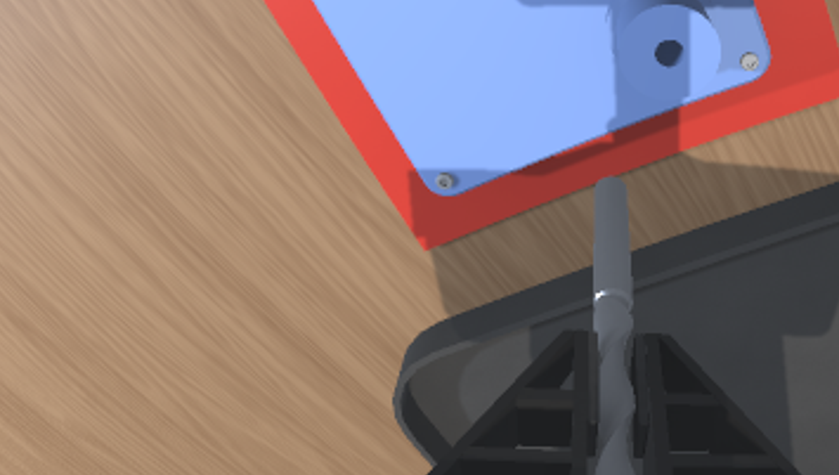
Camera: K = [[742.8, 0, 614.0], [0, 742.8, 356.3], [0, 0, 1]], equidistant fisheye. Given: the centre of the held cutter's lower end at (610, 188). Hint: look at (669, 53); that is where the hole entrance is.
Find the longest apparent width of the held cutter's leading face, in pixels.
26 px
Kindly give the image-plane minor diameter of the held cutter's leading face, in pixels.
21 px
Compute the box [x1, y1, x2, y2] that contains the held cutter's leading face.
[597, 177, 623, 199]
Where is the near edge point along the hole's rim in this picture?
(668, 39)
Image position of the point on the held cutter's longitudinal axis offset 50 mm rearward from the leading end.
(616, 433)
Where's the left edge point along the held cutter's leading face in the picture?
(597, 190)
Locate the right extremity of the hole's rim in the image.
(684, 51)
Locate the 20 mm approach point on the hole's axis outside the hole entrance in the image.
(679, 90)
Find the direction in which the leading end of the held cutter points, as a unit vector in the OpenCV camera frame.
[-0.02, -0.72, 0.69]
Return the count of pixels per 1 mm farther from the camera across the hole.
4.9
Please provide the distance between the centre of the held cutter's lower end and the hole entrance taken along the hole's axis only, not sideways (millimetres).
28.7 mm
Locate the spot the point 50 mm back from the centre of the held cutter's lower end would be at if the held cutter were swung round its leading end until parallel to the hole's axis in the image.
(617, 407)
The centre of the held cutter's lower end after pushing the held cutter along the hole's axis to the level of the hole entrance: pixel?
(608, 119)
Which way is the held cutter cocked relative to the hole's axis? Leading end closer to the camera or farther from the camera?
Closer
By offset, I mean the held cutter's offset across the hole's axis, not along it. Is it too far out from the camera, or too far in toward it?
Too far out from the camera, 12.2 mm.
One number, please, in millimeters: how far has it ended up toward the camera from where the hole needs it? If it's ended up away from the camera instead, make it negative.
-12.2 mm
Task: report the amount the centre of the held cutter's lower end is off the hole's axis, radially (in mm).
18.1 mm
